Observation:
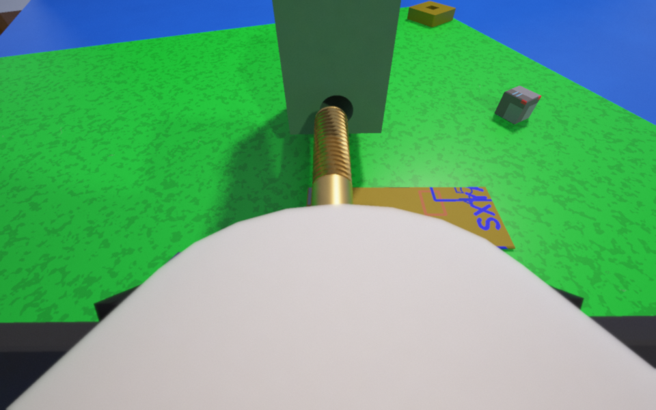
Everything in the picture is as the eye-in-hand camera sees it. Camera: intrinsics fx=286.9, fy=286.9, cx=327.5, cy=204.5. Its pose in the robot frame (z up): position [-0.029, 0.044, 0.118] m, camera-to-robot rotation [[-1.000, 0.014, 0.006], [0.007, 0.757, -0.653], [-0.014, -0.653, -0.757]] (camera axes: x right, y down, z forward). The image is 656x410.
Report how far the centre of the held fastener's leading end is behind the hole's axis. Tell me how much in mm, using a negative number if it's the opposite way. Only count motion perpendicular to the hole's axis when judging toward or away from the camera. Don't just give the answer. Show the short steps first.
Leading end at x=330, y=119, hole at x=336, y=111
Gap along the axis ≈ 10.7 mm
Pushed straight in, it lands at x=330, y=107
Its miss has a component of 3.6 px toward the viewer
Scale that way ≈ 1.79 px/mm
Offset = 3.6 / 1.79 = 2.0 mm
Answer: -2.0
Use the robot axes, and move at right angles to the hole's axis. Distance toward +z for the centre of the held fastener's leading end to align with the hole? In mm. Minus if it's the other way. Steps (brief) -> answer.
Move to the right ≈ 2.9 mm, along [-1.00, 0.00, 0.03]
Move away from the viewer ≈ 2.0 mm, along [-0.03, 0.00, -1.00]
z: 2.9 × 0.03 + 2.0 × -1.0 = -1.9 mm
Answer: -1.9
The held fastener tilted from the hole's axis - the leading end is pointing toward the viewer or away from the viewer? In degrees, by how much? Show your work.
If it were straight, the held fastener would be seen about 33° from end-on
It's seen about 36° from end-on
Its rear end leans 36 - 33 = 3° away from the viewer, so its leading end points toward the viewer
Answer: toward, 3°
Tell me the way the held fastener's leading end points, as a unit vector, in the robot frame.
[0.00, -1.00, 0.06]
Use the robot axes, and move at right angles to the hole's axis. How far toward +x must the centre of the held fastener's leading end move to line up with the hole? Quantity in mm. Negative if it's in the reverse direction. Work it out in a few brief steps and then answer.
Move to the right ≈ 2.9 mm, along [-1.00, 0.00, 0.03]
Move away from the viewer ≈ 2.0 mm, along [-0.03, 0.00, -1.00]
x: 2.9 × -1.0 + 2.0 × -0.03 = -3.0 mm
Answer: -3.0
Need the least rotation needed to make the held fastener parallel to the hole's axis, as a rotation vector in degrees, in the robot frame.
[4, 0, 0]
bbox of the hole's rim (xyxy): [319, 95, 353, 125]
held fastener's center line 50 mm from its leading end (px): x=332, y=202
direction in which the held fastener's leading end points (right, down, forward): [-0.01, -0.80, 0.61]
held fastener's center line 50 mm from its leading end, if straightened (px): x=332, y=196
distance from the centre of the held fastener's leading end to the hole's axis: 3.5 mm
